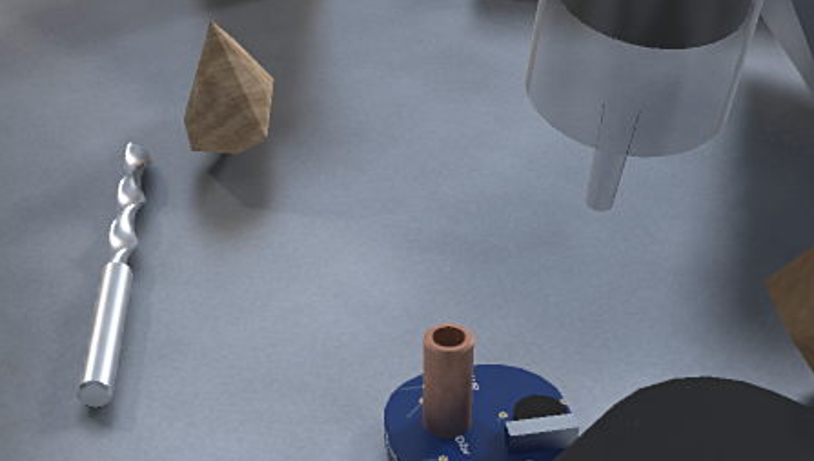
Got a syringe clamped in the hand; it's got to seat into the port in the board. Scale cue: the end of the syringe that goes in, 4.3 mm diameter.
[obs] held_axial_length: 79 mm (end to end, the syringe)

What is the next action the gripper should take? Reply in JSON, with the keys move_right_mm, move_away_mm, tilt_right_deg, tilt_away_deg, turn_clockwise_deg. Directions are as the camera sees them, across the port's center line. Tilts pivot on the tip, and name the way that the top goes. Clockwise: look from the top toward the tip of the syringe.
{"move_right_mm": -18.6, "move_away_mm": 7.4, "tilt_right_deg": -6, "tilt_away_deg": 9, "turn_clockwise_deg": 0}

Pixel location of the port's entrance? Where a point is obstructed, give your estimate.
(448,336)

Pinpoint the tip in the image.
(598,201)

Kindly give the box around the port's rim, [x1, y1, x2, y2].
[432, 326, 465, 347]

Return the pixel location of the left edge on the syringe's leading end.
(585,200)

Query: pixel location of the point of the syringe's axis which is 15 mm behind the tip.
(621,108)

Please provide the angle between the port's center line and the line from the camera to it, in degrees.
52

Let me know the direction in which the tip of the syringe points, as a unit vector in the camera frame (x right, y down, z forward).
[-0.04, 0.70, 0.72]

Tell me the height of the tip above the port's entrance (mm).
28.6

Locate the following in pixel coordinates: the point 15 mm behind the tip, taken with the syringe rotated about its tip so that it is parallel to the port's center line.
(608,95)

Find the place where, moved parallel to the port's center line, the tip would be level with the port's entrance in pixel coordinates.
(583,378)
